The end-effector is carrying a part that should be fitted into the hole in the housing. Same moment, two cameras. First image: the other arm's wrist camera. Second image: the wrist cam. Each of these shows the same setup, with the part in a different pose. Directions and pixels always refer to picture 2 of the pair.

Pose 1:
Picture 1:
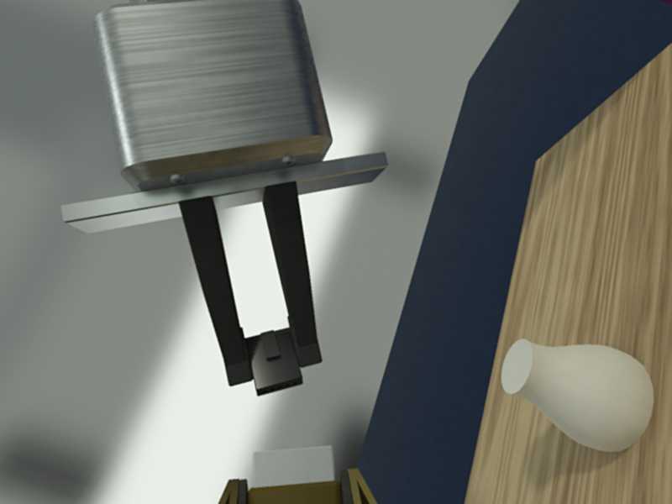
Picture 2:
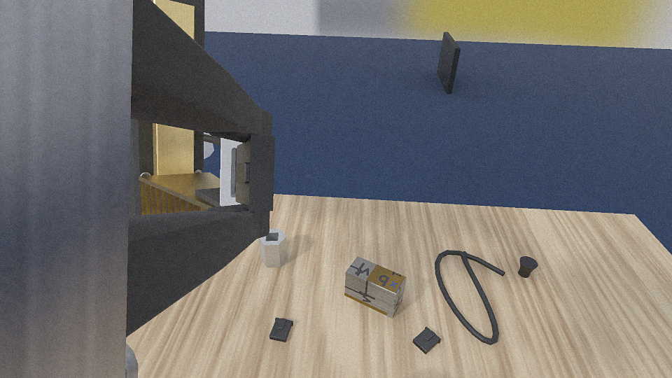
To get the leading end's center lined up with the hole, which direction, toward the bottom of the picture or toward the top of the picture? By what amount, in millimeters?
down, 3 mm

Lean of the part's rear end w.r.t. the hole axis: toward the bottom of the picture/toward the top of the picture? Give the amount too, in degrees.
up, 10°
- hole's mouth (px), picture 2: (240, 173)
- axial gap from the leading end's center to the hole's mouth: 19 mm

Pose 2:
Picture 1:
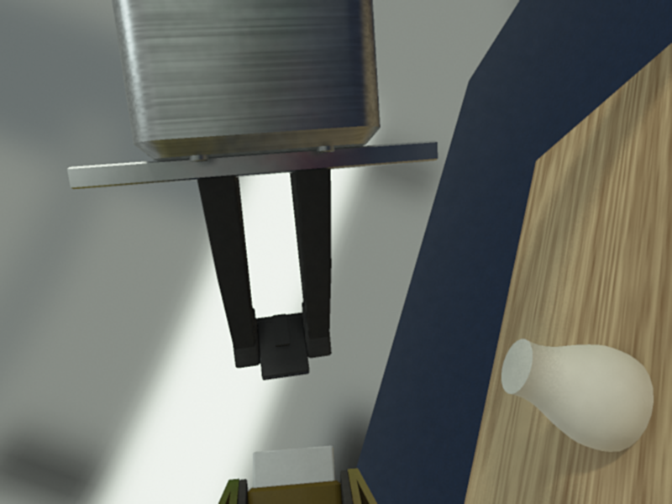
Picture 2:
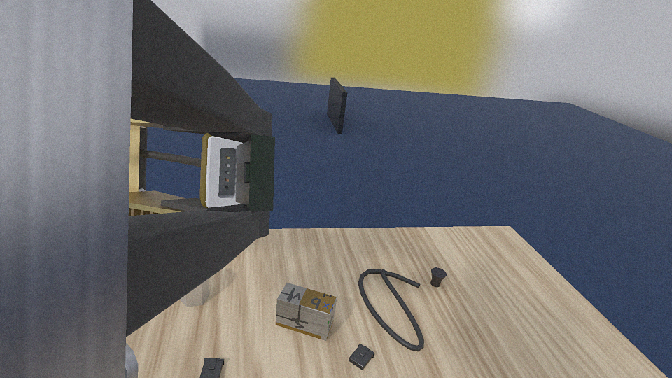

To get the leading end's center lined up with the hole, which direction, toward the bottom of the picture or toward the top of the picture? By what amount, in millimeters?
down, 1 mm

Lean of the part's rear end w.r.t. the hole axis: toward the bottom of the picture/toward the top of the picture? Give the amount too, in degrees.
up, 4°
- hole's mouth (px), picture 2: (228, 173)
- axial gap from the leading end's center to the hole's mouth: 22 mm
